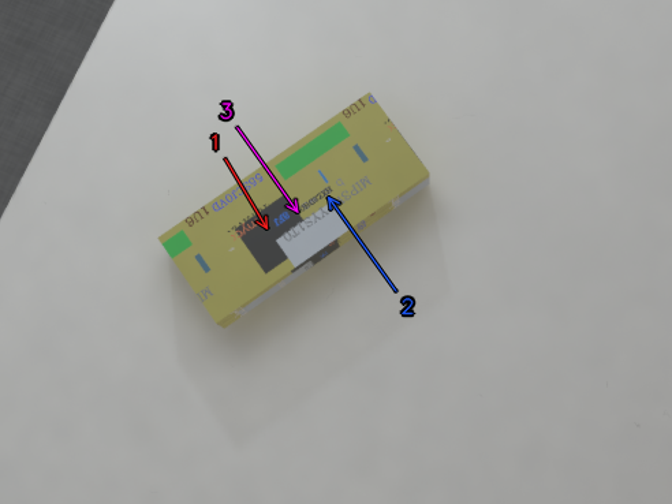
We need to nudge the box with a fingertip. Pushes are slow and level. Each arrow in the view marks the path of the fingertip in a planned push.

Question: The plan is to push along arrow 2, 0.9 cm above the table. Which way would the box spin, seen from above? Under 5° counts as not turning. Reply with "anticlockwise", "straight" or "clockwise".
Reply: anticlockwise
